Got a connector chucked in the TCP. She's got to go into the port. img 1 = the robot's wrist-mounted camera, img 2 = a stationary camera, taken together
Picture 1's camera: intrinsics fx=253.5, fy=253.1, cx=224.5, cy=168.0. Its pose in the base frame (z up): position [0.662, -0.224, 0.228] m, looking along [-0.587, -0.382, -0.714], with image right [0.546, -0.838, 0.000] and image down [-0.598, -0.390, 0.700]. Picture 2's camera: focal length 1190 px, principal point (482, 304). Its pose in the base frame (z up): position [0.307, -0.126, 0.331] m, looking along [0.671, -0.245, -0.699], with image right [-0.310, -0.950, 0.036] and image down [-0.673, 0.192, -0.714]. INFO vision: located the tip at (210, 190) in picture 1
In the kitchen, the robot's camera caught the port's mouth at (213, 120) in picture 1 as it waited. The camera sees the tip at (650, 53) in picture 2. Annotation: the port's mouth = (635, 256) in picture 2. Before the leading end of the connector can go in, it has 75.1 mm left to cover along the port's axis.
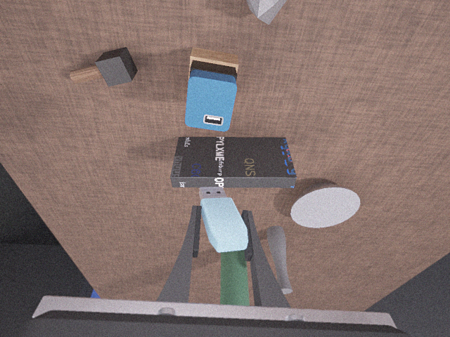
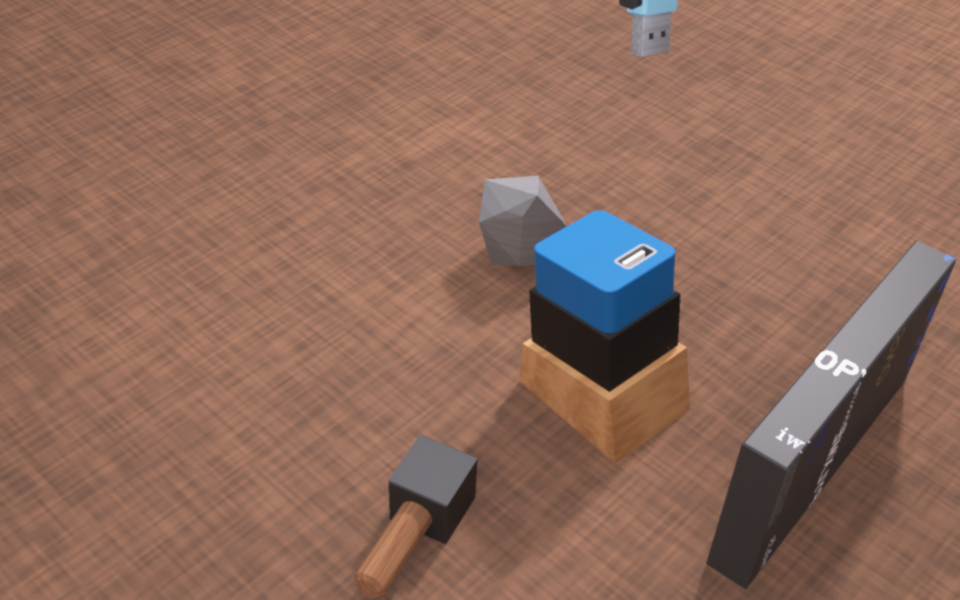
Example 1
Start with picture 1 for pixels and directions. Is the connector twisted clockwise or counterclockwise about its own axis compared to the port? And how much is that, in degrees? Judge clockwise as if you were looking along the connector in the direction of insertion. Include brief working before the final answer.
Across its tip, its midline runs from (199, 190) to (221, 189)
Matched to the port, that would run from (199, 190) to (221, 190)
So it's rolled about 1° counterclockwise
Final answer: counterclockwise, 1 degree

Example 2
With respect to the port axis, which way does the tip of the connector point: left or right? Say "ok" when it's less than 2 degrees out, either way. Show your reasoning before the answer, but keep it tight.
Tip at (210, 190)
30 mm back along its center line: (225, 228)
If it were straight, that would be at (209, 237)
The difference has a component of 16.5 px right
At about 2.39 px/mm, that's 16.5 / 2.39 = 6.9 mm
Its tail end leans asin(6.9 / 30) = 13° that way, so its tip points left
Final answer: left

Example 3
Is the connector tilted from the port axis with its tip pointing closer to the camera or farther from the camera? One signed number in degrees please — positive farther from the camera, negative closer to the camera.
+8

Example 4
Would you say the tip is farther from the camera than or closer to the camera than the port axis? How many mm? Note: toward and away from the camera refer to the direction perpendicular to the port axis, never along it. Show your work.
Picture 1: tip at (210, 190), port at (213, 120)
Picture 2: tip at (650, 53), port at (635, 256)
Let g be the gap along the axis, d the offset away from picture 1's camera, and s the offset to the right in picture 1
s ≈ -0.5 mm
In picture 1 it looks 35.7 mm out along the axis: 0.43 g + 0.91 d = 35.7
In picture 2 it looks 59.3 mm out along the axis: 0.81 g - 0.34 d + 0.47 s = 59.3
Solving: g = 75.1 mm, d = 3.8 mm
Final answer: farther, 3.8 mm

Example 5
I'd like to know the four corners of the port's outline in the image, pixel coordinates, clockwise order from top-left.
(205, 115), (222, 118), (221, 124), (204, 122)

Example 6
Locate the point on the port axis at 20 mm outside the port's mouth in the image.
(213, 132)

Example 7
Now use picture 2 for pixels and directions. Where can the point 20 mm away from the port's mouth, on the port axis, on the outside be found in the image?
(636, 206)

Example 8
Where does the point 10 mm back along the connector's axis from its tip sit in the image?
(652, 19)

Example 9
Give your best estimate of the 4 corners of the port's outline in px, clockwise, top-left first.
(616, 261), (642, 245), (654, 251), (628, 267)

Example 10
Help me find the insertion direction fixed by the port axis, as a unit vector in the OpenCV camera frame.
[0.06, 0.79, 0.61]

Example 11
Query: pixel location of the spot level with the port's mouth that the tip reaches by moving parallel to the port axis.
(644, 261)

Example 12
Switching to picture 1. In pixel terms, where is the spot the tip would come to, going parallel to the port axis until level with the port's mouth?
(212, 125)

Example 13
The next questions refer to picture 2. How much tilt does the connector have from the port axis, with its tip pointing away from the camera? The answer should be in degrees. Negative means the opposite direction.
-15

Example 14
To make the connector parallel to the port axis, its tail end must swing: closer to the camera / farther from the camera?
closer

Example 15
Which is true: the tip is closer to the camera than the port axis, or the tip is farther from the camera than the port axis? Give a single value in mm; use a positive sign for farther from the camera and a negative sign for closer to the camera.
-2.8

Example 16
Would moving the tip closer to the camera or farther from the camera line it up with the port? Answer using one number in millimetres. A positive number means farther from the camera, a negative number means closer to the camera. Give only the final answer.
+2.8

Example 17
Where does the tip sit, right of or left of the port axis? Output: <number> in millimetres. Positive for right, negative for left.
+3.1

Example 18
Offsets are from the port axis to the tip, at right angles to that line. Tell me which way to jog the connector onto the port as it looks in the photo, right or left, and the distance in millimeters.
Left, 3.1 millimeters
